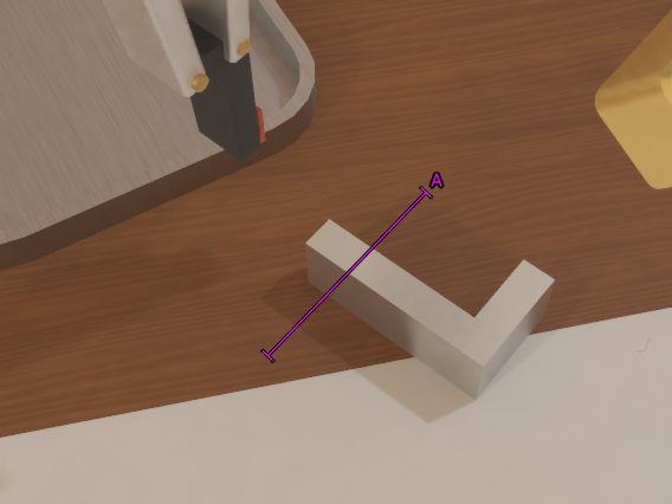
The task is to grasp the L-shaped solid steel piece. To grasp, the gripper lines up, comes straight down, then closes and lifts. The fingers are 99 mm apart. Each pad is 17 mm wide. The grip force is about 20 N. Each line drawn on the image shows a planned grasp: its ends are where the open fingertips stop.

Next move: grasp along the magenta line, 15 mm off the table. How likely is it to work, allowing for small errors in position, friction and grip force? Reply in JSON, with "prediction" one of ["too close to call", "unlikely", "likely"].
{"prediction": "likely"}
